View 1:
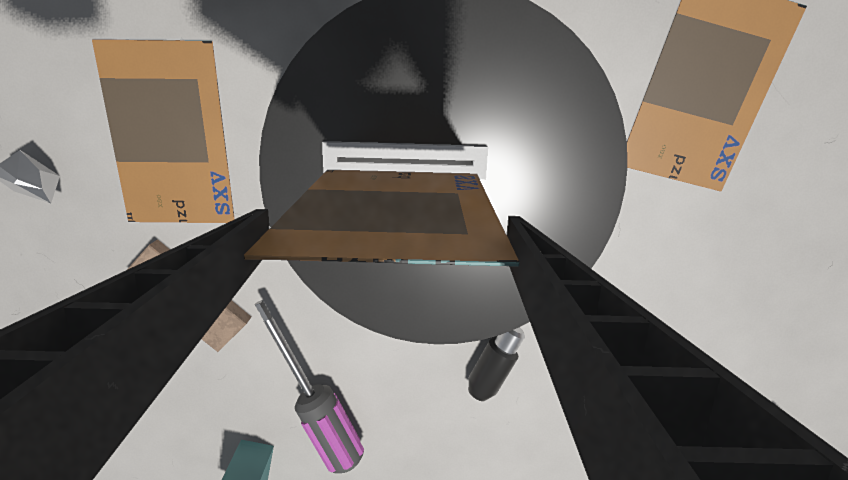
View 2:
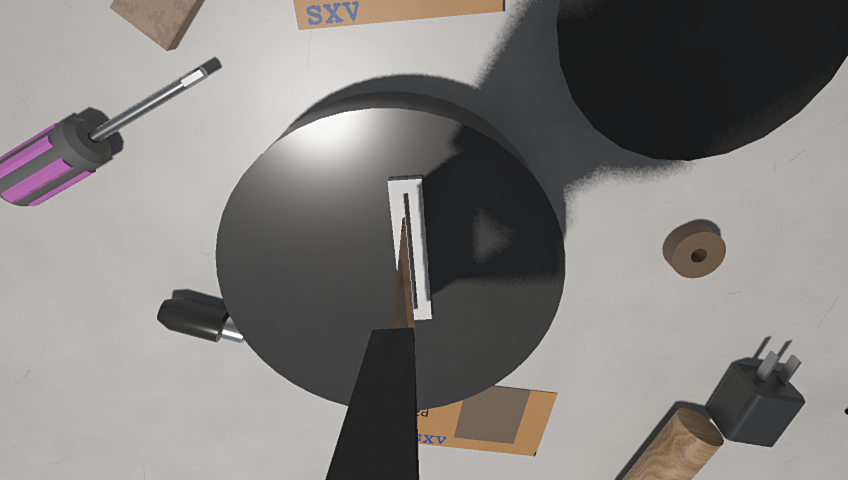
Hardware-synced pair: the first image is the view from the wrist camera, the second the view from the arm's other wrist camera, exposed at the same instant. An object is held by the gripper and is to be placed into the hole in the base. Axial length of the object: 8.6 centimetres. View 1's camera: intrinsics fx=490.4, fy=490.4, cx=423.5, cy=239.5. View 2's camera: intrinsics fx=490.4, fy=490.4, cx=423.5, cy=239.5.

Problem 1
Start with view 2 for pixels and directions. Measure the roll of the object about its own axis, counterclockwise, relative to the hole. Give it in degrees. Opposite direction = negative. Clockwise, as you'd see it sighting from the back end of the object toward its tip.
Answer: 0
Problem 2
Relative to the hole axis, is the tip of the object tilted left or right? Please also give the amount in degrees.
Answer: 0°
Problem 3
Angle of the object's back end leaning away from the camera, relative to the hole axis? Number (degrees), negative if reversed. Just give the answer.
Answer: 0
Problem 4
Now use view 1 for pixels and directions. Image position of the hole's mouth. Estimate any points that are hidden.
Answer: [405, 161]
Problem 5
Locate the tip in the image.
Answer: [402, 172]
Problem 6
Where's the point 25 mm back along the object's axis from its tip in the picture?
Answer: [398, 188]
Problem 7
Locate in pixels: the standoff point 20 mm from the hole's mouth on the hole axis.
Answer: [402, 171]
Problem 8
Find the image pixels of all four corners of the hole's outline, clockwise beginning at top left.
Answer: [338, 157], [472, 160], [471, 165], [338, 161]
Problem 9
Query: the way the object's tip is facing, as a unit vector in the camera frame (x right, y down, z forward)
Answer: [0.01, -0.33, 0.94]
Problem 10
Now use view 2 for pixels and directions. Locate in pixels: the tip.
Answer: [409, 282]
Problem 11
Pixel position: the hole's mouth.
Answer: [411, 254]
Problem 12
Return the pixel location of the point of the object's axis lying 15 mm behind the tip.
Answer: [408, 304]
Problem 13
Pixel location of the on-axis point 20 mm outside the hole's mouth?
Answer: [409, 279]
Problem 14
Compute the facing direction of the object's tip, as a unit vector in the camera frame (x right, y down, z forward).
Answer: [0.00, -0.44, 0.90]
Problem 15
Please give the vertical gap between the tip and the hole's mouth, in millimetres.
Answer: 22.1 mm
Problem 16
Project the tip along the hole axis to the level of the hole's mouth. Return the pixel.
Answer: [411, 254]
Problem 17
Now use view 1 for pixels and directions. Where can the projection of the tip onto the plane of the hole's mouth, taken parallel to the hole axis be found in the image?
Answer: [404, 161]
